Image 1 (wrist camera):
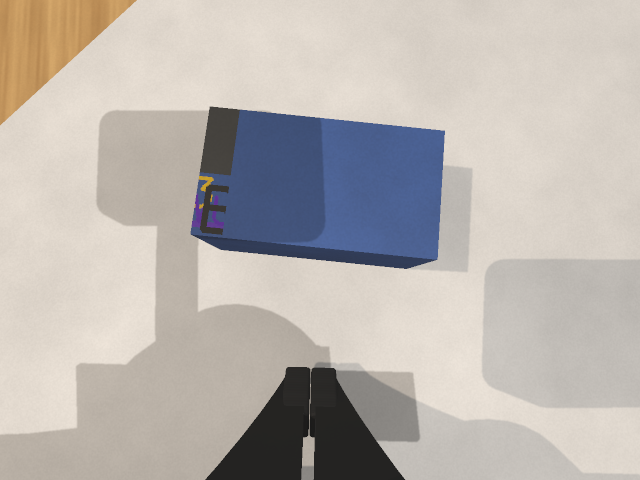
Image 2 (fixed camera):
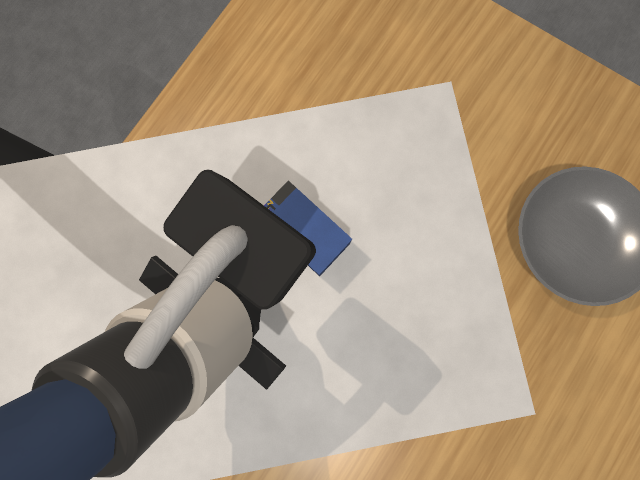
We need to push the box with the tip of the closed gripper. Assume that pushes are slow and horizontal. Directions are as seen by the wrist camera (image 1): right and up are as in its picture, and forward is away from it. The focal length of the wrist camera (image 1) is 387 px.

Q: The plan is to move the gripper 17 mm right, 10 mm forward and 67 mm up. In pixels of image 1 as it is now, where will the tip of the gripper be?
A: (358, 182)

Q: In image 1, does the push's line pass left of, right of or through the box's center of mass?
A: Right of it

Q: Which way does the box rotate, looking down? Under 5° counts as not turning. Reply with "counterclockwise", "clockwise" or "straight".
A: counterclockwise

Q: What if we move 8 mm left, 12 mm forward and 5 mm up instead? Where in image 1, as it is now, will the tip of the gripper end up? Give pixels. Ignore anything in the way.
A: (288, 351)

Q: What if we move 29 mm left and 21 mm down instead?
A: (224, 439)

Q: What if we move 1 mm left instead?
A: (308, 377)
